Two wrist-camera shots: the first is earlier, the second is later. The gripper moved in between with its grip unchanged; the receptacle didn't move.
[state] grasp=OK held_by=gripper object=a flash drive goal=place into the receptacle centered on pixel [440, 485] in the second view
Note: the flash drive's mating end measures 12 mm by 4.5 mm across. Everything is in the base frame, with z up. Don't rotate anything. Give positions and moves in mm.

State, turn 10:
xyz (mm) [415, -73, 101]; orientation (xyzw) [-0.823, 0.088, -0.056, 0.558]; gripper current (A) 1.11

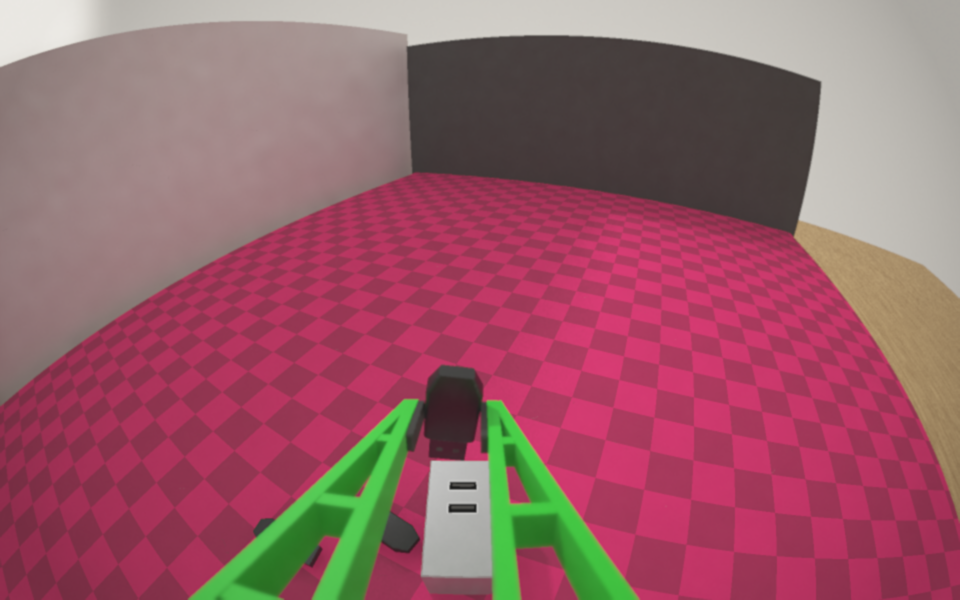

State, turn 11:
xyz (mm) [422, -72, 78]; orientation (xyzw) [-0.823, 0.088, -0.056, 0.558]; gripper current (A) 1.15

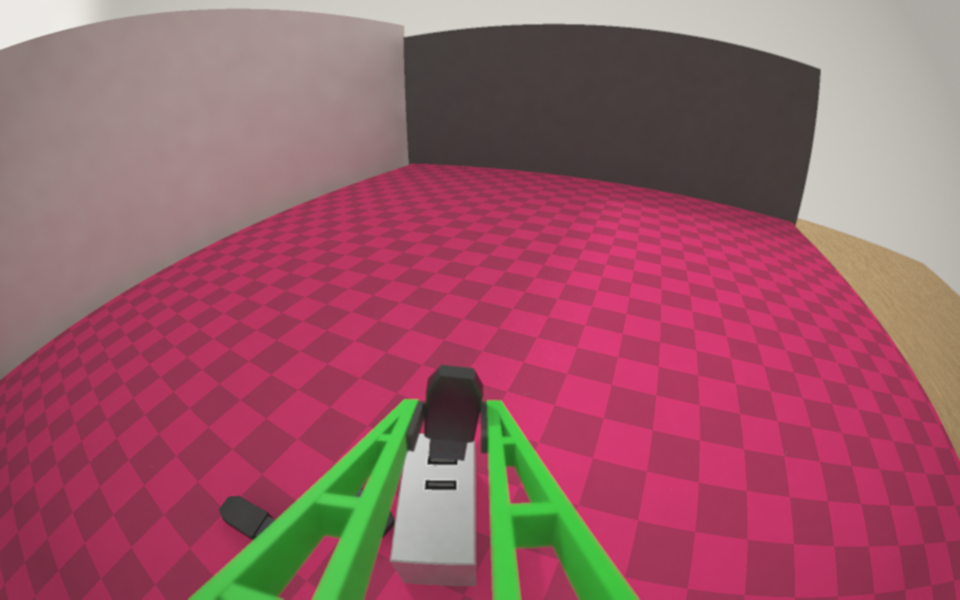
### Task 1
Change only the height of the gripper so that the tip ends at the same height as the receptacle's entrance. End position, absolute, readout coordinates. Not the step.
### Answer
[422, -72, 56]
